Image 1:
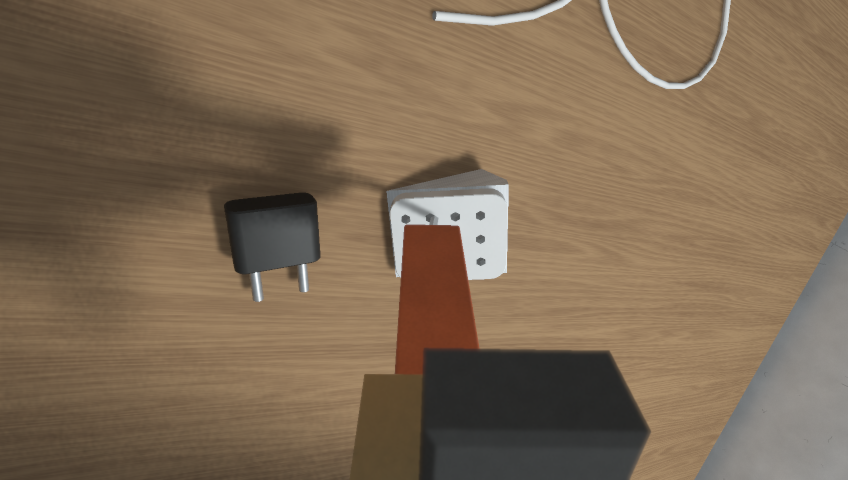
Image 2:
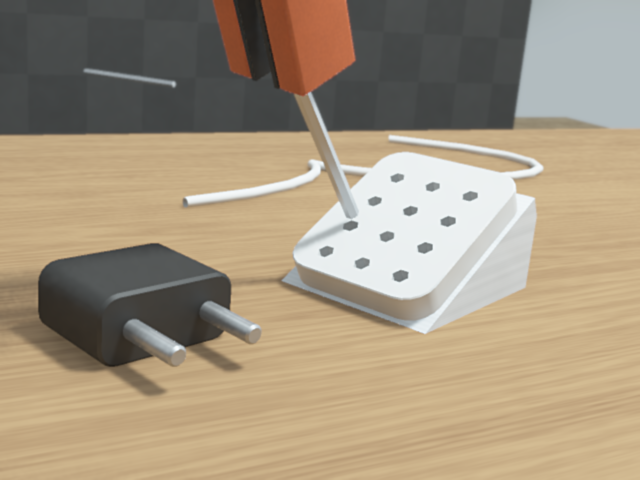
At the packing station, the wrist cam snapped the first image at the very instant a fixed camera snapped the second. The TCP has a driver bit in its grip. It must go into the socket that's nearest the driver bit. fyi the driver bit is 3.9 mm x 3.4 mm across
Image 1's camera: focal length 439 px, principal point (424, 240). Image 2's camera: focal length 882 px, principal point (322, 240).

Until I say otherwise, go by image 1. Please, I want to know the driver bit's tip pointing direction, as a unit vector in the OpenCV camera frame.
[0.09, -0.37, 0.93]
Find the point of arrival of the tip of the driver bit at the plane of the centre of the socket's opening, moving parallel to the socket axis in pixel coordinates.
(434, 217)
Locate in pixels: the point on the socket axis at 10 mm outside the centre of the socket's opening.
(429, 227)
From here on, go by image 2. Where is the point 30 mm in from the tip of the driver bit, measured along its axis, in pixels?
(315, 123)
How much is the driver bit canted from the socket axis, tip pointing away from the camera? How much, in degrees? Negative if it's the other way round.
-2
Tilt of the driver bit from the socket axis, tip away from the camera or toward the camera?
toward
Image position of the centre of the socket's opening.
(350, 225)
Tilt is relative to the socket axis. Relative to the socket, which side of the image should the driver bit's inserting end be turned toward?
Left
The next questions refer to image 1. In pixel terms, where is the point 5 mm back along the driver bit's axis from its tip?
(433, 223)
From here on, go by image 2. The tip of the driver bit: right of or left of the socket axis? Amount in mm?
right, 1 mm
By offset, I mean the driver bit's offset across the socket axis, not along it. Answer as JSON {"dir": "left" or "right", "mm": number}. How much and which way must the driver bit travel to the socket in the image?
{"dir": "left", "mm": 1}
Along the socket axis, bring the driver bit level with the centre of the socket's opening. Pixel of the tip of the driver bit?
(354, 221)
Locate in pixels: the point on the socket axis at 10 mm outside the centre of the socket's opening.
(342, 196)
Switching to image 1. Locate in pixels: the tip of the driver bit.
(434, 219)
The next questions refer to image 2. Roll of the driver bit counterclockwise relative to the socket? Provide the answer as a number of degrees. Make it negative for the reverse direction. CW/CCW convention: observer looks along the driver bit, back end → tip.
-5
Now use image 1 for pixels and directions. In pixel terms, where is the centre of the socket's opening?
(430, 218)
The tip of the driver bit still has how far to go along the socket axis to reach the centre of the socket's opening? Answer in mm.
2 mm
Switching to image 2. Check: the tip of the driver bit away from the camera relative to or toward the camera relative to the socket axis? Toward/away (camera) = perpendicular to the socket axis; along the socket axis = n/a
away
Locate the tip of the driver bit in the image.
(352, 215)
